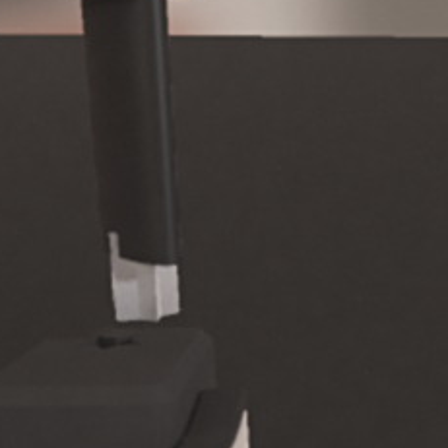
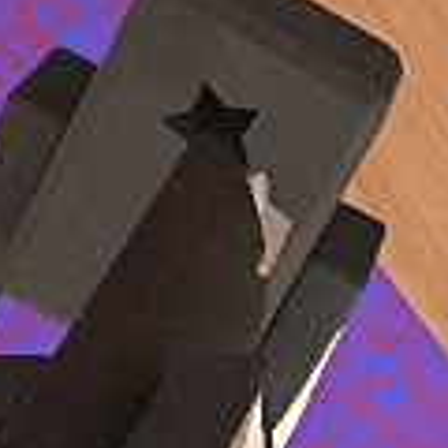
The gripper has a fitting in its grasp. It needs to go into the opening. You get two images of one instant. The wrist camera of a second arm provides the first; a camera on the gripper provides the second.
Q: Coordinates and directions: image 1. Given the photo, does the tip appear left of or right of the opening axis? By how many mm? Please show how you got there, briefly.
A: Tip at (144, 314), opening at (111, 341)
Gap along the axis ≈ 4.3 mm
Pushed straight in, it lands at (146, 347)
Its miss has a component of 35.2 px right
Scale that way ≈ 7.77 px/mm
Offset = 35.2 / 7.77 = 4.5 mm
Answer: Right, 4.5 mm

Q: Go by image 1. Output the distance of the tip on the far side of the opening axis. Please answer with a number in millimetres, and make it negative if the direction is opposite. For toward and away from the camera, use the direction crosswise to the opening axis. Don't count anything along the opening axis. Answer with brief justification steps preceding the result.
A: Image 1: tip at (144, 314), opening at (111, 341)
Image 2: tip at (242, 208), opening at (212, 130)
Let g be the gap along the axis, d the offset away from image 1's camera, and s the offset to the right in image 1
s ≈ 4.5 mm
In image 1 it looks 3.2 mm out along the axis: 0.98 g + 0.2 d = 3.2
In image 2 it looks 4.1 mm out along the axis: 0.34 g - 0.88 d - 0.32 s = 4.1
Solving: g = 4.2 mm, d = -4.7 mm
Answer: -4.7

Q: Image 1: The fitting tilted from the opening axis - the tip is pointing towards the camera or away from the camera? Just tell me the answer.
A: Away
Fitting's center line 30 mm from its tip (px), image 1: (126, 68)
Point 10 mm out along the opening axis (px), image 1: (104, 267)
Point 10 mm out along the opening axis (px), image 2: (188, 164)
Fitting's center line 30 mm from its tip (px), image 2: (160, 366)
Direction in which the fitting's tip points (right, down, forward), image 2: [-0.01, -0.44, 0.90]
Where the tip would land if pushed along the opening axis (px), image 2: (250, 193)

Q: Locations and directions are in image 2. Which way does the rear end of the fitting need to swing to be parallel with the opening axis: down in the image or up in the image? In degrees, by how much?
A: Up, 4°

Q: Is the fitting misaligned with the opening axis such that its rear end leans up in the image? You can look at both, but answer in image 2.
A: No
